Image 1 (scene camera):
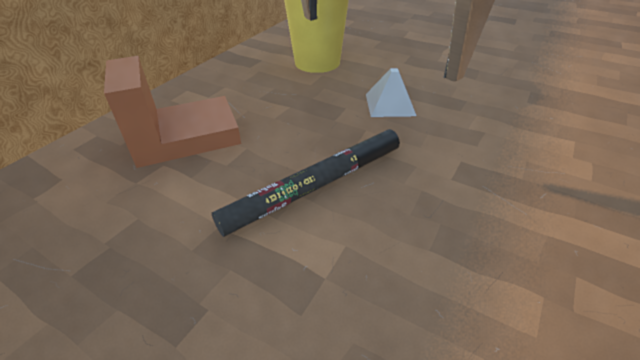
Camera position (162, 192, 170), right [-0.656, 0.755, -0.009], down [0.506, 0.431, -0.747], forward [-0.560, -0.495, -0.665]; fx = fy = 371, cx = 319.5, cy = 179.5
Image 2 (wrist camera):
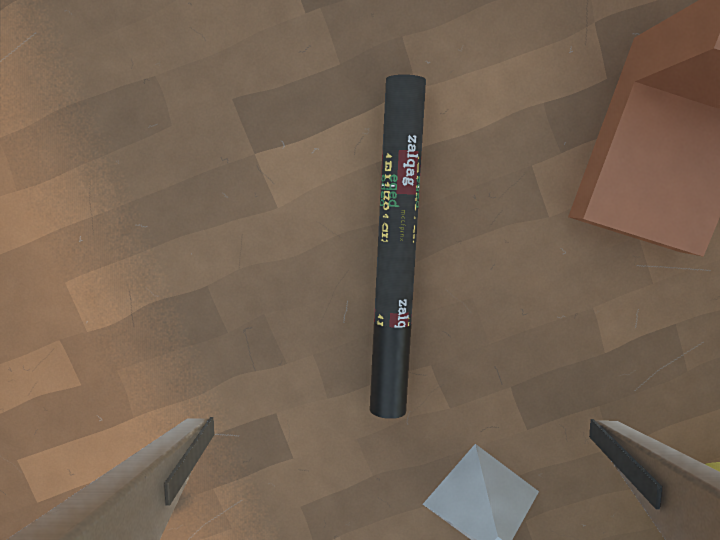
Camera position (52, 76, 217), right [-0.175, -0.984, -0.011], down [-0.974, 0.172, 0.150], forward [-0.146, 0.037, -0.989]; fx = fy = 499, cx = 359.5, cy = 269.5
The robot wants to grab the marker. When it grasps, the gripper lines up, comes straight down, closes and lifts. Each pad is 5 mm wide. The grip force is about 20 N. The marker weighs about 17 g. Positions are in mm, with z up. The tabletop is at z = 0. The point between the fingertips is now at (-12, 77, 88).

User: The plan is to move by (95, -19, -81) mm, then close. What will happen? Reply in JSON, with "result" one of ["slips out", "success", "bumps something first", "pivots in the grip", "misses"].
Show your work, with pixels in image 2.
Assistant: Open fingertips: (267, 111) and (521, 111)
Their height above the table: 7 mm
Way in: clear.
The fingers overlap it by 10 mm from their tips.
Width at the pads: 15 mm
Once gripped, the pads press on it head-on.
Weight: about 17 g
Center of mass: (396, 254), 58 mm horizontally from the middle of where it's gripped
The pads can hold that.
Answer: {"result": "success"}

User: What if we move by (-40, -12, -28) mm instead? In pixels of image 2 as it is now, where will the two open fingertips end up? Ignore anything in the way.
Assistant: (298, 492) and (600, 494)

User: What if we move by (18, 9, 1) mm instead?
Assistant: (165, 371) and (548, 372)
